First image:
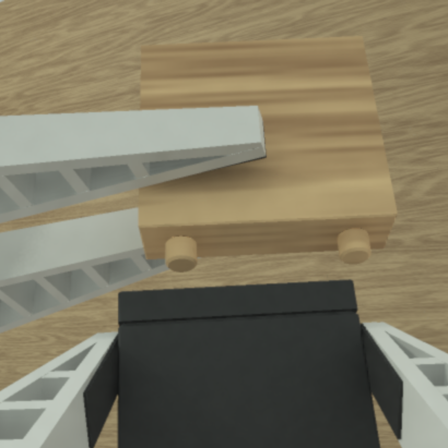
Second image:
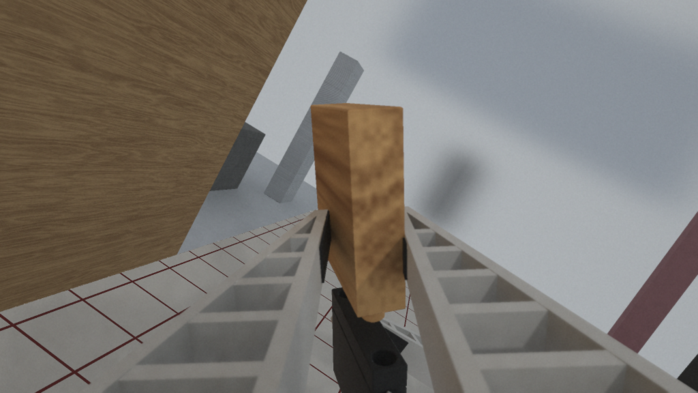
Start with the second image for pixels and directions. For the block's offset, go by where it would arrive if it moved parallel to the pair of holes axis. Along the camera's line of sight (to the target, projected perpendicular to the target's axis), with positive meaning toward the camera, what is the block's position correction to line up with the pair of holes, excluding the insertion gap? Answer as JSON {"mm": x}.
{"mm": 8}

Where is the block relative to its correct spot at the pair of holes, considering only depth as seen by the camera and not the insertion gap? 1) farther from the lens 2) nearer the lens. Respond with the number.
1

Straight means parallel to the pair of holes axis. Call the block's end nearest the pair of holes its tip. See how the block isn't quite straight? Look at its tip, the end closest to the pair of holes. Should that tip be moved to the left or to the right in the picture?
Left

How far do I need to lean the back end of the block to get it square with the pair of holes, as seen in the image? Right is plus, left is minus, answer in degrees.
2.4°

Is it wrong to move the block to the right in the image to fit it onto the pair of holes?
No

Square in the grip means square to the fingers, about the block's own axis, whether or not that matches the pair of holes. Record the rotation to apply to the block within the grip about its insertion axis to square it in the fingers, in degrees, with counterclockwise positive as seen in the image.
-15.3°

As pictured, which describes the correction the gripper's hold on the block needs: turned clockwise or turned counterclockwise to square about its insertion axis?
It needs to be turned clockwise.

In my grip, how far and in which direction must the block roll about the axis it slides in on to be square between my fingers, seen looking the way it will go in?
15.3° clockwise
